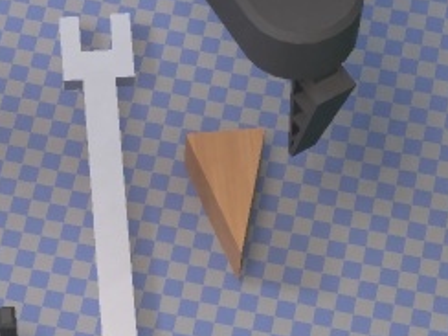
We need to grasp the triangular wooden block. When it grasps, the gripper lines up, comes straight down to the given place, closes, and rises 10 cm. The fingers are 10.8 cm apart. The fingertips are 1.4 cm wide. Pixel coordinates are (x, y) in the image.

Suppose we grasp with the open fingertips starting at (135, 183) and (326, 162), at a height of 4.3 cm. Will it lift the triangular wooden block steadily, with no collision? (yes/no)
no
